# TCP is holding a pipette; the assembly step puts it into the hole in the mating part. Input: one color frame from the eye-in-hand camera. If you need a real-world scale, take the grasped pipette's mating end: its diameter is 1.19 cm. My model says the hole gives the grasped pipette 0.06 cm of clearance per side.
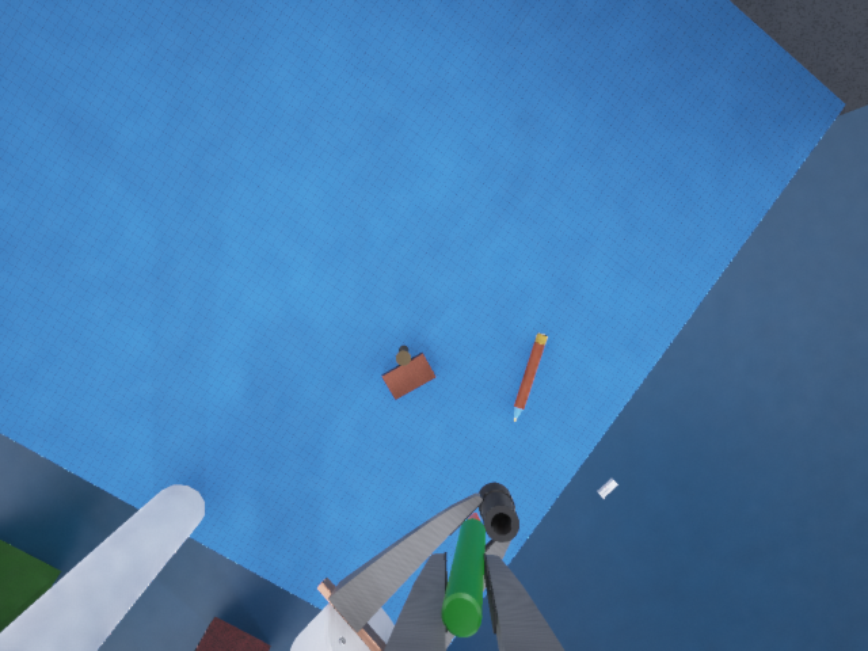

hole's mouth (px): (501,524)
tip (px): (475,514)
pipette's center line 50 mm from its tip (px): (470,548)
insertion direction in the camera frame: [0.06, 0.12, 0.99]
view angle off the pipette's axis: 16.1°
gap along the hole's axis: 23.3 mm
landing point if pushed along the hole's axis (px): (473,501)
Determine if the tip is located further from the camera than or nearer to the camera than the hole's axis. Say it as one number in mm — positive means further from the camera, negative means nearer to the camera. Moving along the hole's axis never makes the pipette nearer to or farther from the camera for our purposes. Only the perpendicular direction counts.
-16.2
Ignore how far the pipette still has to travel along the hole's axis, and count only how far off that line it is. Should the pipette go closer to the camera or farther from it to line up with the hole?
Farther
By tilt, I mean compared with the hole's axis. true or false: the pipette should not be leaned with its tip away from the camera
true
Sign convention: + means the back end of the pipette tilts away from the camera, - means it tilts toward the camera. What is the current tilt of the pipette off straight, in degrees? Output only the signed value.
-3.2
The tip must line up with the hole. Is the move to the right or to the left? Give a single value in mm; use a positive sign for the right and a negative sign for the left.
14.0
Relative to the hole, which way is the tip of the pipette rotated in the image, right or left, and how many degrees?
Right, 4.4 degrees
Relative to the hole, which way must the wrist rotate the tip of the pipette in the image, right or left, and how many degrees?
Left, 4.4 degrees
